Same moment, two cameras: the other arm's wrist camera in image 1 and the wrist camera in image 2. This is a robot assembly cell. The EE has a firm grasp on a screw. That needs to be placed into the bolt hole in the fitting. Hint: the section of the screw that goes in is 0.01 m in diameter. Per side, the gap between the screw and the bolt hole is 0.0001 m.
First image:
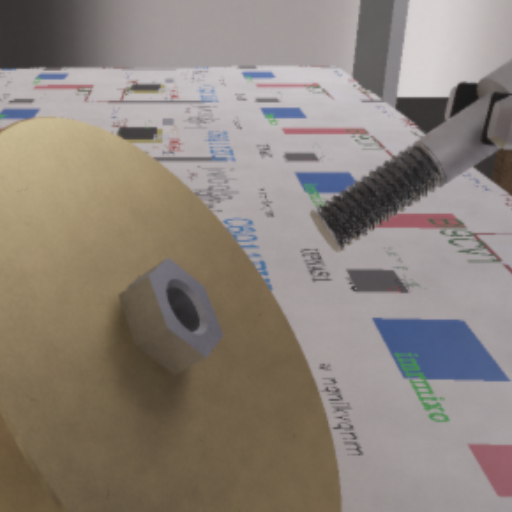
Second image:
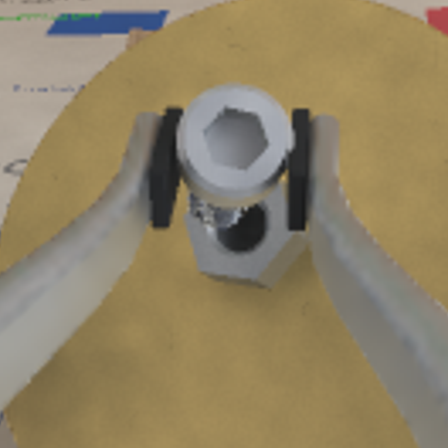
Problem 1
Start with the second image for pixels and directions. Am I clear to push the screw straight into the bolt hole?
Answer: No. Swing the screw's rear end 25° left and 6° up in the image, pivoting on its leading end. Move the screw 7 mm left and 4 mm up in the image. Then push it straight in.
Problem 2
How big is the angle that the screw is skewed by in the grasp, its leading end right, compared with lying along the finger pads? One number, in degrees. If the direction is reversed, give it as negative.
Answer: -8
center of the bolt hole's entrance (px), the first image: [187, 306]
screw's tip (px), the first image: [323, 232]
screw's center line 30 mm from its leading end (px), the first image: [464, 140]
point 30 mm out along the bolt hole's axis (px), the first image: [313, 230]
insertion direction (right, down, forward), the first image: [-0.69, 0.45, 0.57]
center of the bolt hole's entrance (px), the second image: [238, 223]
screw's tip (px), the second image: [217, 200]
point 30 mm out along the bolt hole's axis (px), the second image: [173, 178]
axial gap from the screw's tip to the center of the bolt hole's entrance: 29 mm
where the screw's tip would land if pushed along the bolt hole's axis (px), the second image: [275, 242]
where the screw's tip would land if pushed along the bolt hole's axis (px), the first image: [206, 302]
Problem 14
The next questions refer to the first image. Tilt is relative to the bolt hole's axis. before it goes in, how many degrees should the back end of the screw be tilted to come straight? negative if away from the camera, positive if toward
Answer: +26°
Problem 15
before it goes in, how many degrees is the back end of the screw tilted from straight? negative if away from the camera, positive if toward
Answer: -26°
